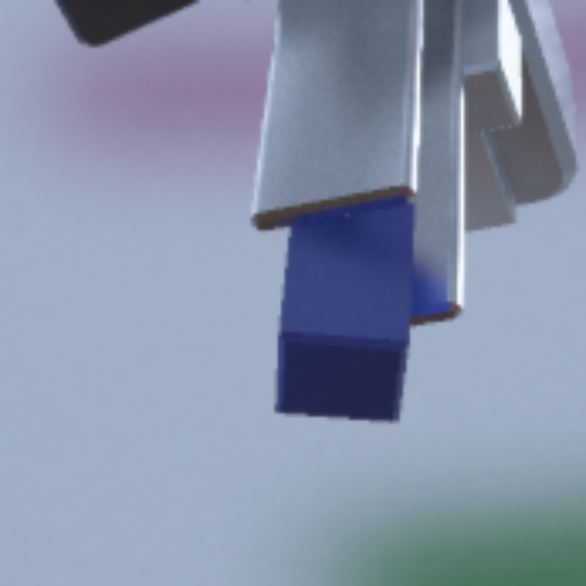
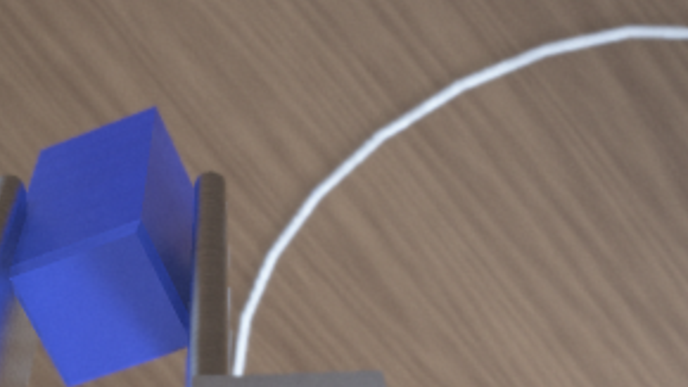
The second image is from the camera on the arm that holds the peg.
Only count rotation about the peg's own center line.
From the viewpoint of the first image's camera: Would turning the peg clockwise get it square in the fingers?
No

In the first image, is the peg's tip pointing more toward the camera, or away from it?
Toward

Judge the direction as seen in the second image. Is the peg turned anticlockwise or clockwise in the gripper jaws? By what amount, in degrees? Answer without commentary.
Anticlockwise, 21°
